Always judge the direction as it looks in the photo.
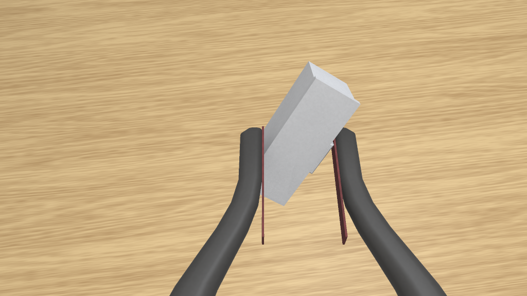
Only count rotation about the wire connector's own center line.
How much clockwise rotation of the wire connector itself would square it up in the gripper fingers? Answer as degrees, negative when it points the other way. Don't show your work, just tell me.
-31
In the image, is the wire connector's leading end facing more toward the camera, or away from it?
away
